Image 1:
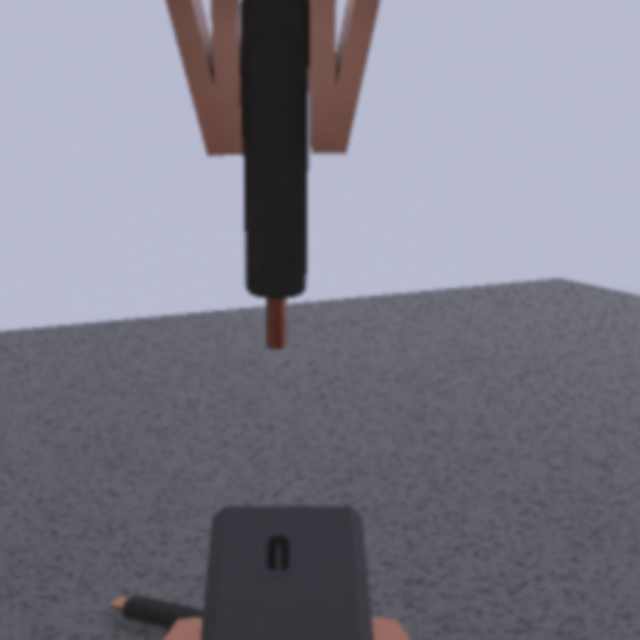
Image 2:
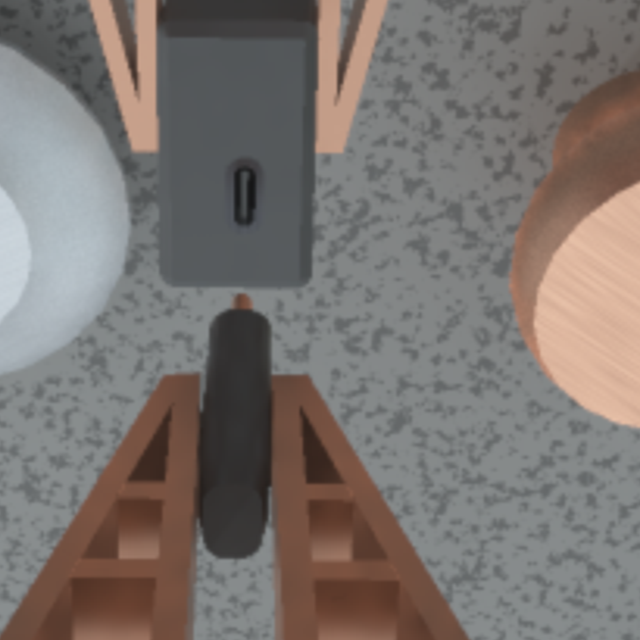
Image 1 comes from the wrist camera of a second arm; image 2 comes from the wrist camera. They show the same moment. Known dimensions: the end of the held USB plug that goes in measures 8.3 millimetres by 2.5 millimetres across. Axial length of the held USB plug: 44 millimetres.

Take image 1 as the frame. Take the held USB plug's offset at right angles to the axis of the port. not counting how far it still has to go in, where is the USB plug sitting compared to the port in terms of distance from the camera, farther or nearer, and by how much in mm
farther, 6 mm
